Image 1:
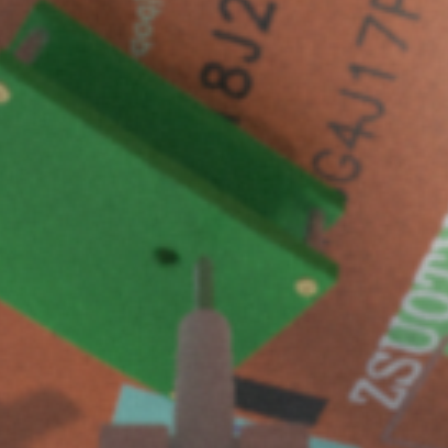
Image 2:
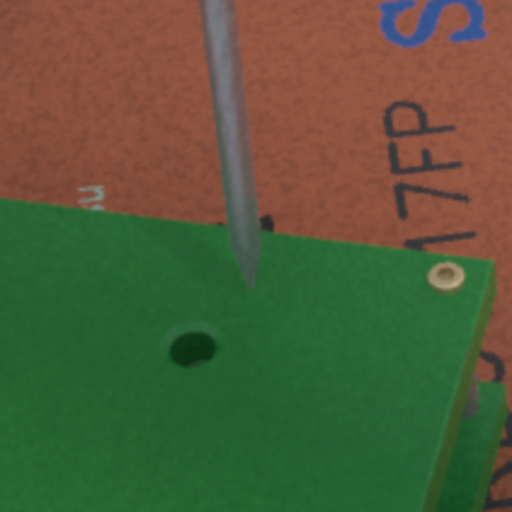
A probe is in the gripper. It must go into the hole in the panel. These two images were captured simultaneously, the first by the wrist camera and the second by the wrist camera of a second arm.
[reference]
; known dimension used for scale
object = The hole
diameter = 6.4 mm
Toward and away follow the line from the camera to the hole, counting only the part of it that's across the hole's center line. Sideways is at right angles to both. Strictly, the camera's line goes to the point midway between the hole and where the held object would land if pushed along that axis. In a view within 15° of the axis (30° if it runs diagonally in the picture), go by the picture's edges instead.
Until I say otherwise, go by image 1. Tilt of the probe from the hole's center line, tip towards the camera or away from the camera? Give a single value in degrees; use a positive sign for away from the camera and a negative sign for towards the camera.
22.1

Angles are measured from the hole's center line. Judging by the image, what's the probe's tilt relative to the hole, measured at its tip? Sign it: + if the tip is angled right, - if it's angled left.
-5.4°

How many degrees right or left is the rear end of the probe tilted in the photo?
5.4° right.

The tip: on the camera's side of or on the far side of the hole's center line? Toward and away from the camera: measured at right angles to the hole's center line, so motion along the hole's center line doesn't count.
camera's side

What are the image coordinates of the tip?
(204, 254)

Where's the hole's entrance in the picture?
(165, 259)

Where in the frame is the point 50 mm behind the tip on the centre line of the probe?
(204, 351)

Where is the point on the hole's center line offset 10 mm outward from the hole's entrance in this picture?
(156, 286)

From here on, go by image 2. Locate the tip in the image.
(251, 288)

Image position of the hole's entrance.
(191, 344)

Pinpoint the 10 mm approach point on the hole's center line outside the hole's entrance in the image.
(172, 292)

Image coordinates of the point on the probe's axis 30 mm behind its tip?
(224, 66)

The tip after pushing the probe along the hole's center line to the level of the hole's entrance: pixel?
(253, 296)

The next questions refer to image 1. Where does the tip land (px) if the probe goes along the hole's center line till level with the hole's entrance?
(205, 249)

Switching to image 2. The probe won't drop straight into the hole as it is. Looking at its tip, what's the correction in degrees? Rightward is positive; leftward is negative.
+9.3°
